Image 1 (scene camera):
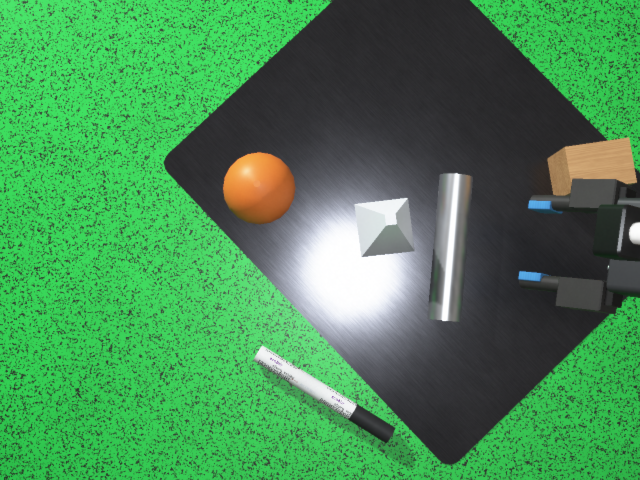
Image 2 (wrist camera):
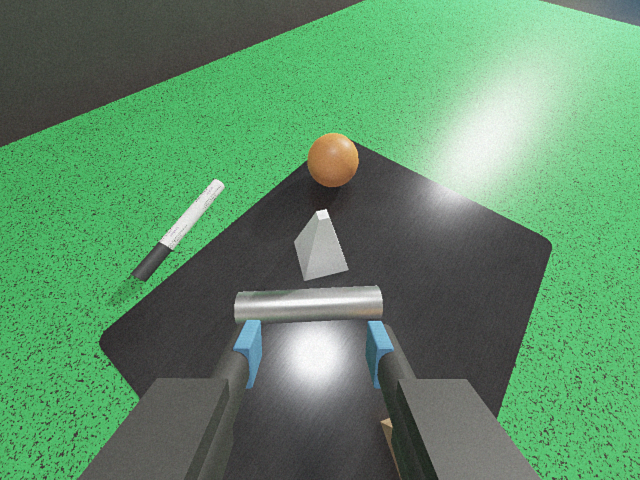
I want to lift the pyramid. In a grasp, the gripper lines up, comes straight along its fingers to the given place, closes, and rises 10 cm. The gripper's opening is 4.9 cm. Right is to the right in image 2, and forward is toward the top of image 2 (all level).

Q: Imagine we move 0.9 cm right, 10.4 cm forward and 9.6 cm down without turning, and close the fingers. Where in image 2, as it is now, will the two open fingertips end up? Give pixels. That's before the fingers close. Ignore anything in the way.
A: (299, 245) and (347, 246)

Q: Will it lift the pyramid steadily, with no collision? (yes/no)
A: yes

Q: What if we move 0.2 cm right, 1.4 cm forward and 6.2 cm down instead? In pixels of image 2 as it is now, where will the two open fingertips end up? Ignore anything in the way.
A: (282, 332) and (351, 332)

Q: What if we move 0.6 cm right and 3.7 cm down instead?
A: (283, 349) and (365, 349)

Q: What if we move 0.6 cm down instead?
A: (263, 340) and (363, 340)

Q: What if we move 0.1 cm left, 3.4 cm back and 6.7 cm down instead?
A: (272, 414) and (350, 414)
